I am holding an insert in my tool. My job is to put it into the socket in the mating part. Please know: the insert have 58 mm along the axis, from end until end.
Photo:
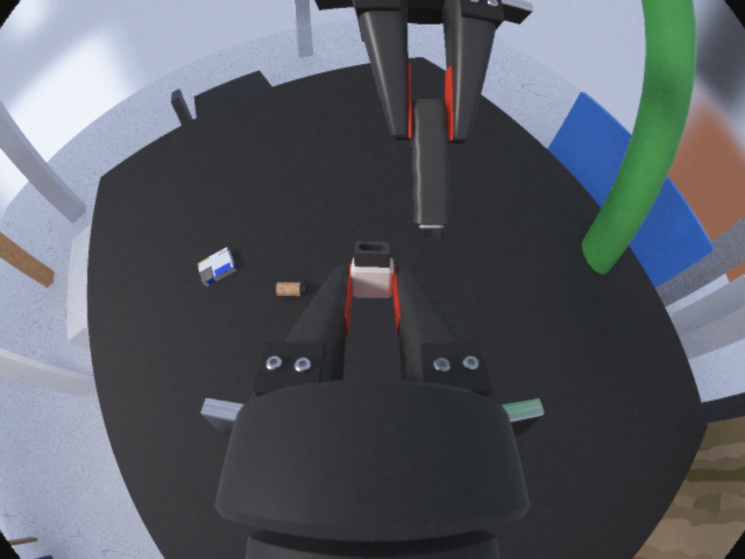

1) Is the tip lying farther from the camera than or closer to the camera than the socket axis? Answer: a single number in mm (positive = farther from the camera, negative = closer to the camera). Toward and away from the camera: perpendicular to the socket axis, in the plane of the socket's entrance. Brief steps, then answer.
Tip at [431, 236], socket at [372, 246]
Gap along the axis ≈ 4.0 mm
Pushed straight in, it lands at [430, 245]
Its miss has a component of 5.6 px farther from the camera
Scale that way ≈ 1.15 px/mm
Offset = 5.6 / 1.15 = 4.9 mm
Answer: +4.9
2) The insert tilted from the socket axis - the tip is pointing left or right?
right
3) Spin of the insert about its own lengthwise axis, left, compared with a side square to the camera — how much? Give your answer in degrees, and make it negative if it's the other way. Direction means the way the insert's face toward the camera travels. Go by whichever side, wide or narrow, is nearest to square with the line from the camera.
-5
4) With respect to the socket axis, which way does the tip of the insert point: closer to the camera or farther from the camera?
closer
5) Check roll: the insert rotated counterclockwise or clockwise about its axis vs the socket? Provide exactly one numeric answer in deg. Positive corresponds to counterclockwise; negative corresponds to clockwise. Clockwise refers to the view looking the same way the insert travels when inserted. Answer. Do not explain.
-4
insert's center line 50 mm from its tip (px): [428, 120]
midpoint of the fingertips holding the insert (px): [429, 140]
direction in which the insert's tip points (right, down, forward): [0.03, 0.96, 0.27]
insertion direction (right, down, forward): [0.00, 0.81, 0.59]
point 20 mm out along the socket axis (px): [372, 201]
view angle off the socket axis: 60°
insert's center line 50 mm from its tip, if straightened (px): [442, 115]
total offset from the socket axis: 24.9 mm
